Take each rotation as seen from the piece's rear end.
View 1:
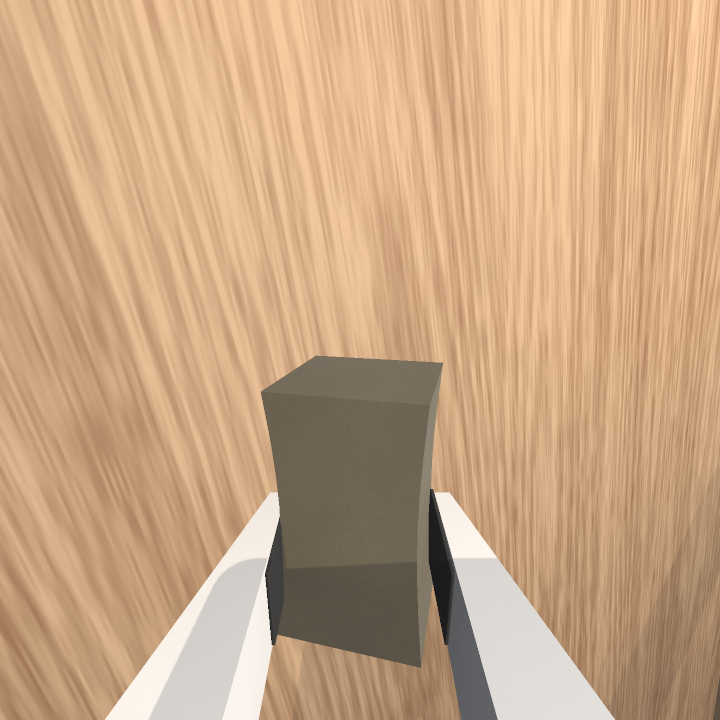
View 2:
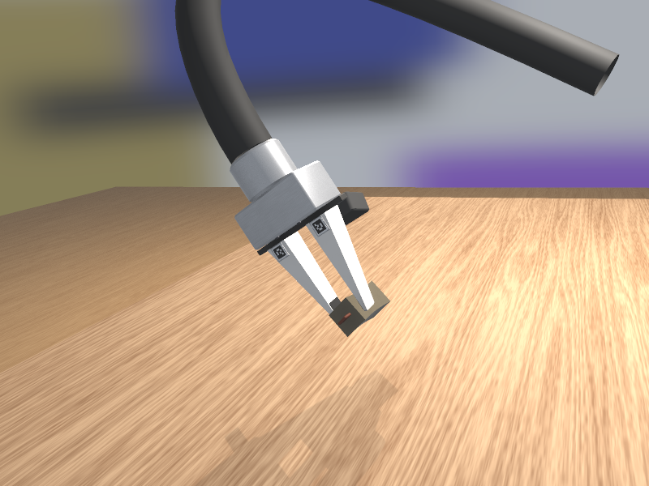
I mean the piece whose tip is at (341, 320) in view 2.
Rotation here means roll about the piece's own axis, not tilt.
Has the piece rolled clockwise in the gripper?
yes
